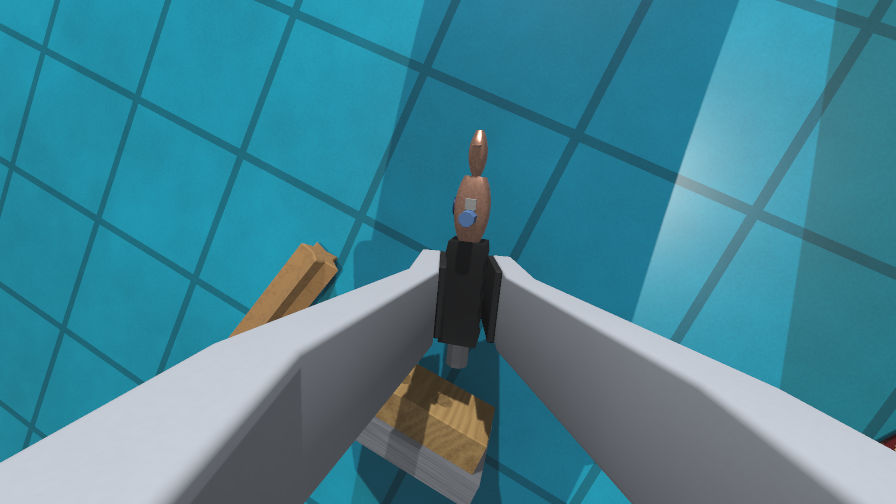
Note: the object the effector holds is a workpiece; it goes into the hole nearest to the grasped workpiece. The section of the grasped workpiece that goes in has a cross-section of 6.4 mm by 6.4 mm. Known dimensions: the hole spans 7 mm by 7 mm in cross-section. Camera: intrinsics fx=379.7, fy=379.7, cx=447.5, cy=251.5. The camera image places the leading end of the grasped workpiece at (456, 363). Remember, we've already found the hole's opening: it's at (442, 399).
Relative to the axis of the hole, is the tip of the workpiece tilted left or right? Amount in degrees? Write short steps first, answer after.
Tip at (456, 363)
50 mm back along its center line: (472, 206)
If it were straight, that would be at (526, 221)
The difference has a component of 53.4 px left
At about 3.38 px/mm, that's 53.4 / 3.38 = 15.8 mm
Its back end leans asin(15.8 / 50) = 18° that way, so its tip points right
So: right, 18°
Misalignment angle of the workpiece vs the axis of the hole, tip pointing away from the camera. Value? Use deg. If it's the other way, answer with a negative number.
6
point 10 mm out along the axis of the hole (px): (455, 373)
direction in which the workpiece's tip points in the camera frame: [-0.09, 0.98, 0.20]
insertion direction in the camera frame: [-0.41, 0.90, 0.15]
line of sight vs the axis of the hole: 62°
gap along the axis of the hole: 12.8 mm
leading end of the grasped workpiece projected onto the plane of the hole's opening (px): (440, 397)
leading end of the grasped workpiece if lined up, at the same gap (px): (458, 366)
